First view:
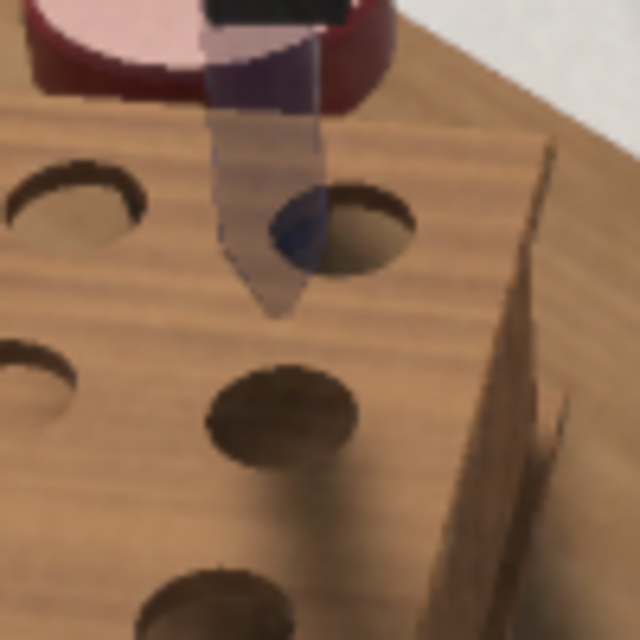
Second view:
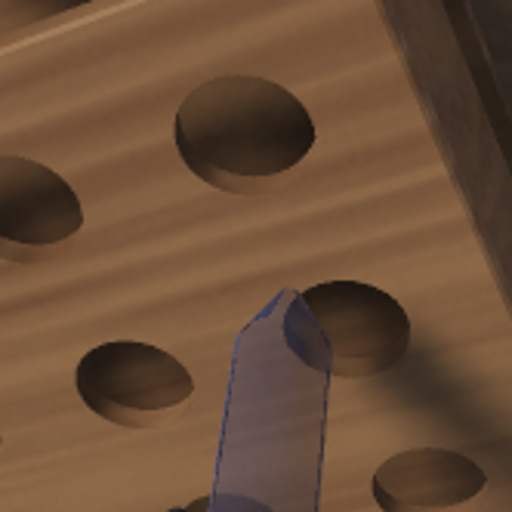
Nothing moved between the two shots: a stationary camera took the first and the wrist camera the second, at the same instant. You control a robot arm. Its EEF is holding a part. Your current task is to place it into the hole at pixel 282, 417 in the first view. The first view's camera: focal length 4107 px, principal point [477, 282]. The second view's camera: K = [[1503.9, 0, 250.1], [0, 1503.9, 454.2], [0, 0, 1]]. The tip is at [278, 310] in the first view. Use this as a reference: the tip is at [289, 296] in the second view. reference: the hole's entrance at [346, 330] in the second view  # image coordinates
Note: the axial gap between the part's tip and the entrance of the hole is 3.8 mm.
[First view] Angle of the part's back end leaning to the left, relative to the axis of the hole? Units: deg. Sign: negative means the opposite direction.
-1.4
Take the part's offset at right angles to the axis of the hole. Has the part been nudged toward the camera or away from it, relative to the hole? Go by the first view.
Away from it
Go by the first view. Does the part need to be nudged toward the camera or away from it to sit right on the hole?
Toward it
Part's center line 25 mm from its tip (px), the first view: [261, 69]
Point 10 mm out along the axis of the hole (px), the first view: [272, 324]
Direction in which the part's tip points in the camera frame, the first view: [0.02, 0.75, 0.66]
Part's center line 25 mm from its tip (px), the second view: [265, 496]
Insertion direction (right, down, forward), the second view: [0.12, -0.72, 0.69]
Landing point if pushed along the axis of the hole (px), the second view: [293, 270]
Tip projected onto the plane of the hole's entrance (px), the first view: [282, 345]
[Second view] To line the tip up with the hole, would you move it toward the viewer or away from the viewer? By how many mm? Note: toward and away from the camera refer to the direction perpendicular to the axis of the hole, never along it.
Away, 6.5 mm
